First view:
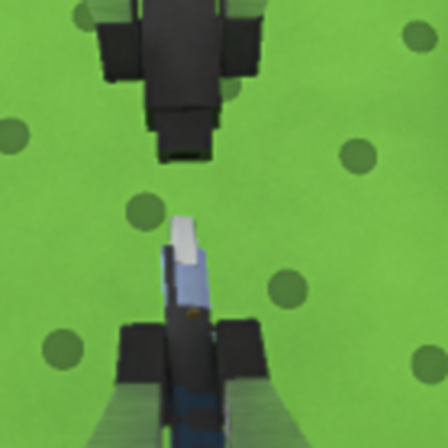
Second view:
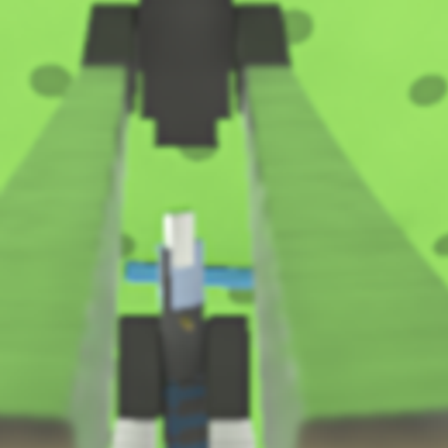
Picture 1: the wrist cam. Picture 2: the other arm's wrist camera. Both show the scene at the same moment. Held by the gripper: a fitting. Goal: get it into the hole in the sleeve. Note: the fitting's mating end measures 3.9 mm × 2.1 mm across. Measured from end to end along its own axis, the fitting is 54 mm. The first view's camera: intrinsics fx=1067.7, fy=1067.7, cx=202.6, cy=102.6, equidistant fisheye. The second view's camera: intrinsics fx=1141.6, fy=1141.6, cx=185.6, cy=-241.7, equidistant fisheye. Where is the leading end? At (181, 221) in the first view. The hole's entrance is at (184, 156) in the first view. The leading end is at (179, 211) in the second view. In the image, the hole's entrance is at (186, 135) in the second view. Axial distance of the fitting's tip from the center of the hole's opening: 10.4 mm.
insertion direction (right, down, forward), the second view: [0.00, -0.94, -0.33]
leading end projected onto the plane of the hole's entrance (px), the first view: (178, 149)

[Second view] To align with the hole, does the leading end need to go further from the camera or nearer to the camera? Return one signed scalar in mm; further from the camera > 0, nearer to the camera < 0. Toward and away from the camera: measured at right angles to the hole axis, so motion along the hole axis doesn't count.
2.6
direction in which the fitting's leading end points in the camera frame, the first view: [-0.07, -0.74, 0.67]
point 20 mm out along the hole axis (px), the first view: (191, 295)
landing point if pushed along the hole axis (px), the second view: (179, 149)

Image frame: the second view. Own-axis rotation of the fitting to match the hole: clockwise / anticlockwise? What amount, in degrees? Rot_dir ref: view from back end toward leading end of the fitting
Can't tell exactly from this view: probably between 11° anticlockwise and 53° anticlockwise. I'd look again from closer, or from another side.
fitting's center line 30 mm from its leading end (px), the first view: (196, 425)
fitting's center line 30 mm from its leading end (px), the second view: (185, 402)
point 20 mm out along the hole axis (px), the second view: (186, 250)

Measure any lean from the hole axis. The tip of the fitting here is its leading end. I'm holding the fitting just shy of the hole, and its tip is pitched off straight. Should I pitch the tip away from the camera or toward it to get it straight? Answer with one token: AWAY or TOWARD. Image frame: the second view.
TOWARD

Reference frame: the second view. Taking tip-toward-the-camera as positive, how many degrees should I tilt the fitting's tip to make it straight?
17 degrees

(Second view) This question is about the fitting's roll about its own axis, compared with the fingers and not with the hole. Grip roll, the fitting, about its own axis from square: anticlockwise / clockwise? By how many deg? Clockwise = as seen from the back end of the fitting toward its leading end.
Unclear from this view: probably between 29° clockwise and 13° anticlockwise. I'd look again from closer, or from another side.
